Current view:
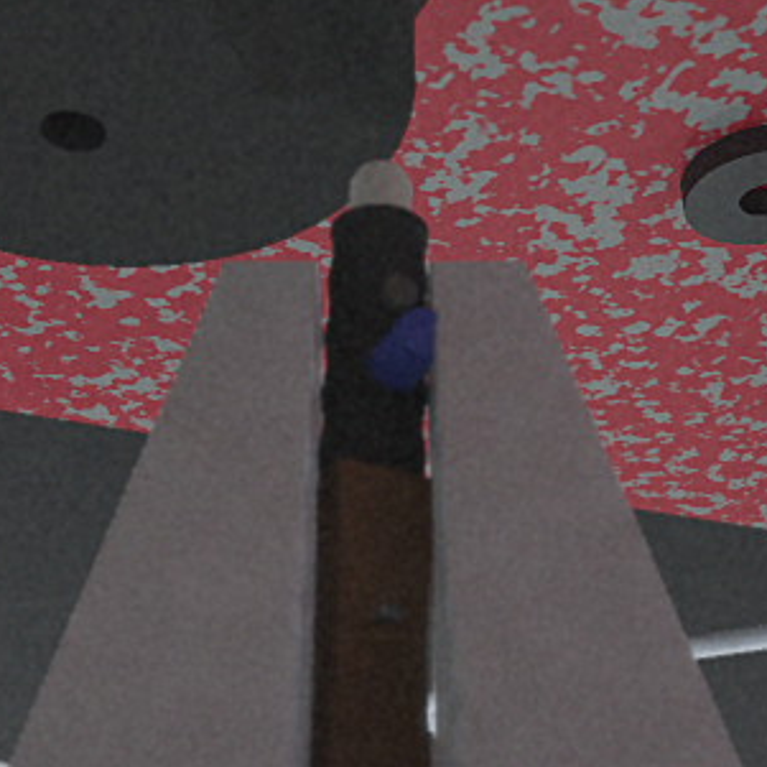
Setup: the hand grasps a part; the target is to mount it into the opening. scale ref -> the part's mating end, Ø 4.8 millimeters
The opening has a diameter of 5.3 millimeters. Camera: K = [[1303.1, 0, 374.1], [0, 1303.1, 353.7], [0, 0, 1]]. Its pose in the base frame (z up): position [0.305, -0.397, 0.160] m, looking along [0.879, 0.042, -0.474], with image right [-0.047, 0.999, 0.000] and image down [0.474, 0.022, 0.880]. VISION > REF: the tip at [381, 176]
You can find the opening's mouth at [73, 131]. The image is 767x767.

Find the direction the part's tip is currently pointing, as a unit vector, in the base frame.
[0.04, 0.03, -1.00]
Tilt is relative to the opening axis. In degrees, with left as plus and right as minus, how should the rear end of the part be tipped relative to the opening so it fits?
-2°
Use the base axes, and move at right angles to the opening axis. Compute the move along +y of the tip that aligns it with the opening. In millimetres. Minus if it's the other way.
-24
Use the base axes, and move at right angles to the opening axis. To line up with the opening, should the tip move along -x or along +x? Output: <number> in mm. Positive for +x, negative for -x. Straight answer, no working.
+2
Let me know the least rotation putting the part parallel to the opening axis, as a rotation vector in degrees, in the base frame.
[-2, 2, 0]
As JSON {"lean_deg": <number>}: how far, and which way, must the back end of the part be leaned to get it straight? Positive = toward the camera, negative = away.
{"lean_deg": -2}
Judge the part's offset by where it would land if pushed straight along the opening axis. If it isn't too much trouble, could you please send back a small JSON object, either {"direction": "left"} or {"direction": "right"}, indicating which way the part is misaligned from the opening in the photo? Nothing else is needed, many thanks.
{"direction": "right"}
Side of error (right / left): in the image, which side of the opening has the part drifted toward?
Right
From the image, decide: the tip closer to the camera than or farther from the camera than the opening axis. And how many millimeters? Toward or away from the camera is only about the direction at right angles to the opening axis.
4 mm closer
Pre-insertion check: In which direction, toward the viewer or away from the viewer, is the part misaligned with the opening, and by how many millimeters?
Toward the viewer, 4 mm
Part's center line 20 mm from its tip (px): [373, 405]
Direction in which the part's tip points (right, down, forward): [0.03, -0.86, 0.51]
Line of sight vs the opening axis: 53 degrees
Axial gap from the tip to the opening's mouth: 5 mm
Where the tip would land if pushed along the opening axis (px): [381, 124]
